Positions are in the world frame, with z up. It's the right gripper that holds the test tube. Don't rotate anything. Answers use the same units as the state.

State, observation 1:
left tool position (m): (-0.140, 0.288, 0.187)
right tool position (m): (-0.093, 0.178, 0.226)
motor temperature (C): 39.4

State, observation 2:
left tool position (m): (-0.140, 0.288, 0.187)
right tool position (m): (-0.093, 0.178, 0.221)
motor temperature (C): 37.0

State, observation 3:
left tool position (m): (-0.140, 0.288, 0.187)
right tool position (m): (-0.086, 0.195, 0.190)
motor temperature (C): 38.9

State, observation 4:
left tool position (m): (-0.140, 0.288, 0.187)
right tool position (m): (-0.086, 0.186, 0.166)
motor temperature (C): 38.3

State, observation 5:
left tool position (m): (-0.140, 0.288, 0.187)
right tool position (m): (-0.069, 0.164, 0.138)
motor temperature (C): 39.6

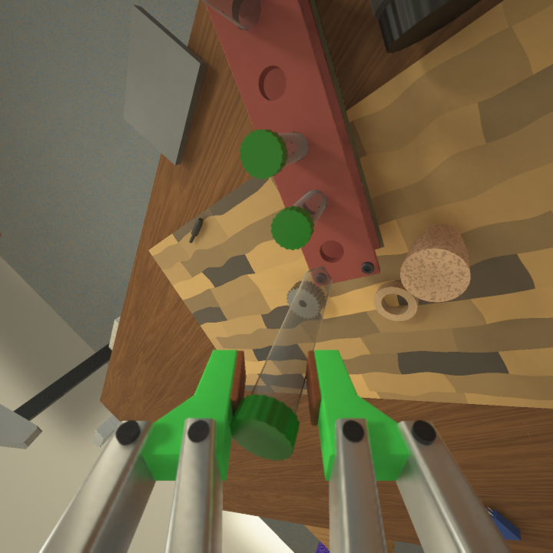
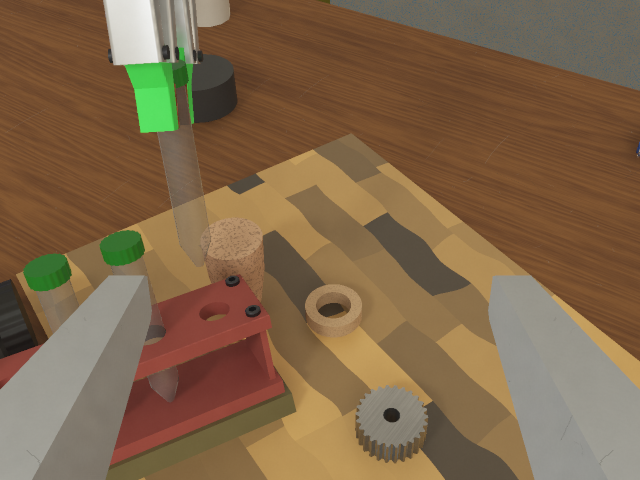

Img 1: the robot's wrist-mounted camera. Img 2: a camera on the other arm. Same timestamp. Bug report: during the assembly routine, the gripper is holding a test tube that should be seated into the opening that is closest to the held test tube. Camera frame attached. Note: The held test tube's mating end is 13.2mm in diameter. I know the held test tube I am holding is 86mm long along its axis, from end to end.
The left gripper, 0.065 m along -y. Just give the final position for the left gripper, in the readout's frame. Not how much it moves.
(-0.140, 0.223, 0.187)
